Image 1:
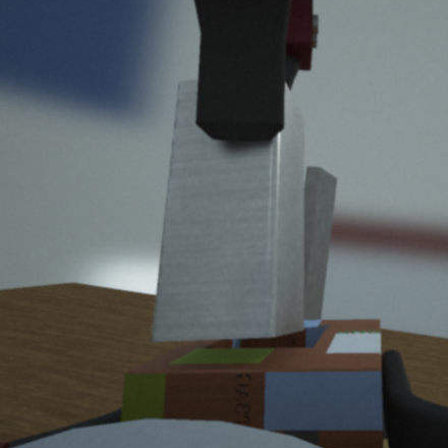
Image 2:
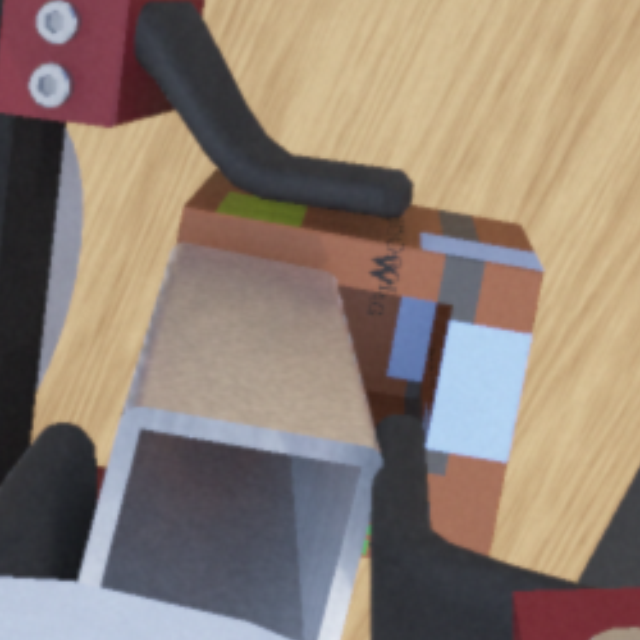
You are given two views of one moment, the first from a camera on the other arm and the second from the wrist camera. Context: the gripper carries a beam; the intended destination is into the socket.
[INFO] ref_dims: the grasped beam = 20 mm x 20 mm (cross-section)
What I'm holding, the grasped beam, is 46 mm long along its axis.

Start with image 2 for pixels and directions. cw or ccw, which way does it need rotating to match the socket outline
ccw
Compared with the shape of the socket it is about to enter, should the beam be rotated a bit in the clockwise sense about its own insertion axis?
No
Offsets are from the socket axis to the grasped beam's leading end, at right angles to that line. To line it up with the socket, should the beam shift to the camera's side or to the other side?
the other side
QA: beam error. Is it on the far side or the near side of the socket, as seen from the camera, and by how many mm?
Near side, 1.9 mm
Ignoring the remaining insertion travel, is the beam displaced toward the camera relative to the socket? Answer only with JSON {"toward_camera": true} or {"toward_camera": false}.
{"toward_camera": true}
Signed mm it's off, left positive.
14.8 mm
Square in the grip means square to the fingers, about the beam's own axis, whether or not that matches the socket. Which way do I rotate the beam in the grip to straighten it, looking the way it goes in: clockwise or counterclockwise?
counterclockwise
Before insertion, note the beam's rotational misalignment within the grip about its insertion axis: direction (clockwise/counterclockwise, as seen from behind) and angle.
Clockwise, 15°
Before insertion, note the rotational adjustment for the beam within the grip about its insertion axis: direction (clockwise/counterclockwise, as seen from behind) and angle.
Counterclockwise, 15°
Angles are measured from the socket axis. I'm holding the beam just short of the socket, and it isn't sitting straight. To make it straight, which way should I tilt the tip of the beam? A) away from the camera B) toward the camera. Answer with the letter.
B
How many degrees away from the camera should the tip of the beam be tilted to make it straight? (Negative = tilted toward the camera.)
-2°
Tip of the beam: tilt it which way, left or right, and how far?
7° to the right
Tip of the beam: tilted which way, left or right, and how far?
7° to the left
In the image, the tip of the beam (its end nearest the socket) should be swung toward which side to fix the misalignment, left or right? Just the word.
right
